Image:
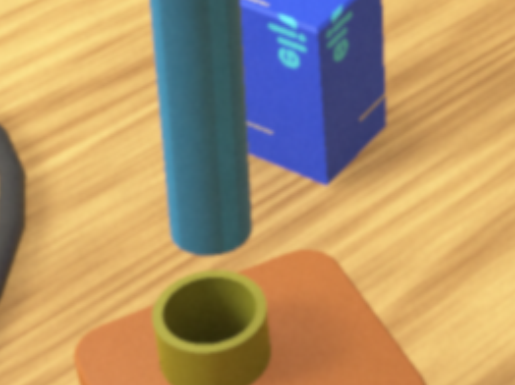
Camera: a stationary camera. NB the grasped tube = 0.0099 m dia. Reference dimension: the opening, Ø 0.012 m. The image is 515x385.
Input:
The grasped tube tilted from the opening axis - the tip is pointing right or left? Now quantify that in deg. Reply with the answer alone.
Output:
3 deg left
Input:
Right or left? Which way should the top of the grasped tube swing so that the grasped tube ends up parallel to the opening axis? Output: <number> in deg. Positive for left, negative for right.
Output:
3
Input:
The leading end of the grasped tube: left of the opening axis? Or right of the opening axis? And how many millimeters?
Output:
1.5 mm right
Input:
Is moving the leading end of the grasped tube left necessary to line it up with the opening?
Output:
yes
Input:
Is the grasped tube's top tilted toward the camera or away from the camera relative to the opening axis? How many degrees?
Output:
3 deg away
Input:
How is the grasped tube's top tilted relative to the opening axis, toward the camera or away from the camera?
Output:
away
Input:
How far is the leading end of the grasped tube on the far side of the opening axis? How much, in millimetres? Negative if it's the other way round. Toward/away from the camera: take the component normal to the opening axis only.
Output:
-1.2
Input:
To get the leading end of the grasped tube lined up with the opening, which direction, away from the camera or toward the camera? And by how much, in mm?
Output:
1.2 mm away
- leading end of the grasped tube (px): [211, 229]
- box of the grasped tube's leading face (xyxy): [170, 204, 252, 256]
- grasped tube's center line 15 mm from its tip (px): [204, 130]
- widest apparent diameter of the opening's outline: 95 px
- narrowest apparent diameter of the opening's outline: 67 px
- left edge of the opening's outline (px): [162, 317]
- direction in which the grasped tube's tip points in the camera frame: [-0.05, 0.81, 0.59]
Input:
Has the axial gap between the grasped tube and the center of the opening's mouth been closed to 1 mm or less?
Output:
no
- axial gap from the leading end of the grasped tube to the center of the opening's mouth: 15.1 mm
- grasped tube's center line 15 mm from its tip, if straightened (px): [199, 136]
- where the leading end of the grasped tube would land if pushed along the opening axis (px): [222, 315]
